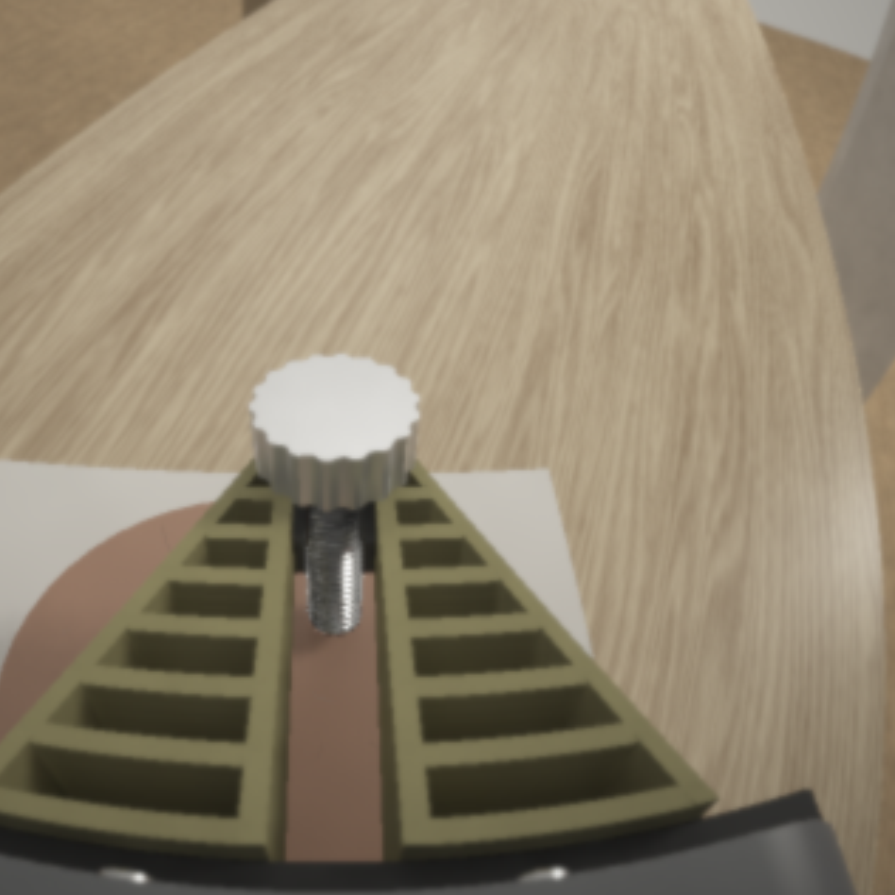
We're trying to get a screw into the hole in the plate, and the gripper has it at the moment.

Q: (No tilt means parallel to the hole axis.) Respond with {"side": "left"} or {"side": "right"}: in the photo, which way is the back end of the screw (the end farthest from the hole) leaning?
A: {"side": "left"}
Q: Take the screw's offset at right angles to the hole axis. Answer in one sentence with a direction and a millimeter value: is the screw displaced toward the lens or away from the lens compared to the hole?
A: It is displaced 2 mm toward the lens.
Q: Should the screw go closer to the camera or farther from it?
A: Farther
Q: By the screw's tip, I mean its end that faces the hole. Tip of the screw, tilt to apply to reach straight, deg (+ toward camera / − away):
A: -11°
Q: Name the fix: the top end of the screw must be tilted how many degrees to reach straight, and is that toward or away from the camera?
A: 11 degrees toward the camera
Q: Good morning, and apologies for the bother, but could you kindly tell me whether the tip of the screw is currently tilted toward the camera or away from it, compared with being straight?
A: Toward
